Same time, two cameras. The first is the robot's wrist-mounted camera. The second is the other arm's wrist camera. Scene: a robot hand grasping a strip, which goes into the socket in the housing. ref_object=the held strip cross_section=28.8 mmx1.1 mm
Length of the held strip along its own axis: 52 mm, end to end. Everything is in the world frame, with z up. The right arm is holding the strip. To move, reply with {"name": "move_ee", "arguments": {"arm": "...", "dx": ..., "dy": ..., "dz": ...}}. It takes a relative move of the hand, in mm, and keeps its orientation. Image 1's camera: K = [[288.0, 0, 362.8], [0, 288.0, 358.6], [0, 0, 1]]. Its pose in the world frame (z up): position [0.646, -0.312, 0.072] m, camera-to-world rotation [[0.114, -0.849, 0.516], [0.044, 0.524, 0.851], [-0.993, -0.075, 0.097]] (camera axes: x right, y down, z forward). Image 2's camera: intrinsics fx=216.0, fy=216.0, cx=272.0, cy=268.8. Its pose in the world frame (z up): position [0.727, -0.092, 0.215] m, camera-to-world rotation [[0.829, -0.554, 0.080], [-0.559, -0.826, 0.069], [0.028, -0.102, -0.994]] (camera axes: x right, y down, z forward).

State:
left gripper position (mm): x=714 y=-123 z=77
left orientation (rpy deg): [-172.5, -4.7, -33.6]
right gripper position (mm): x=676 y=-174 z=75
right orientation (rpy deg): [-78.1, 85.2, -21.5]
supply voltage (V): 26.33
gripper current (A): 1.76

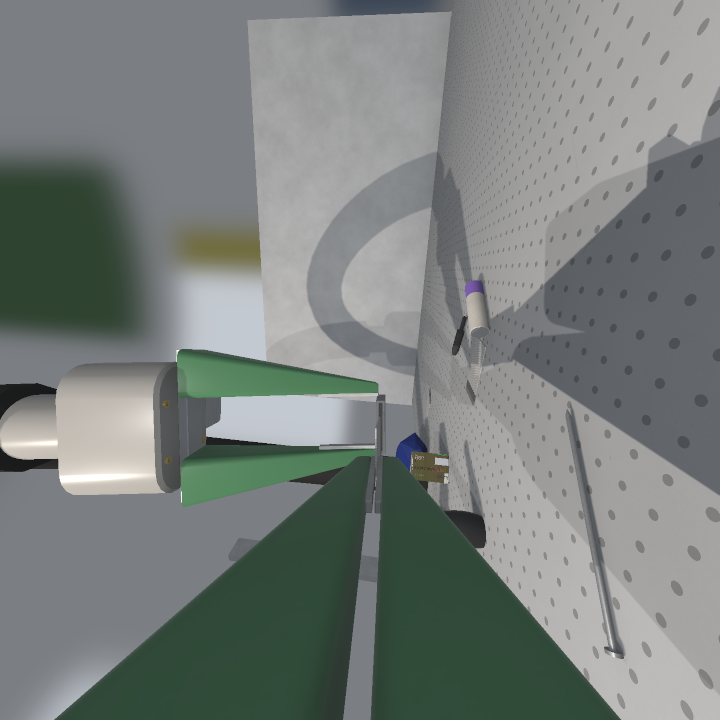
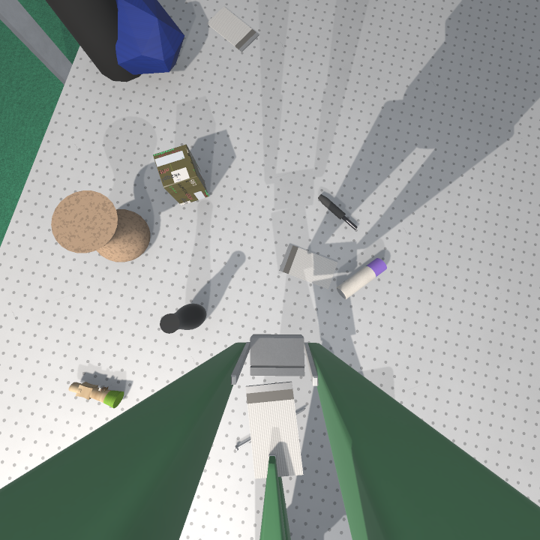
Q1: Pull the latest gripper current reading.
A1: 1.76 A
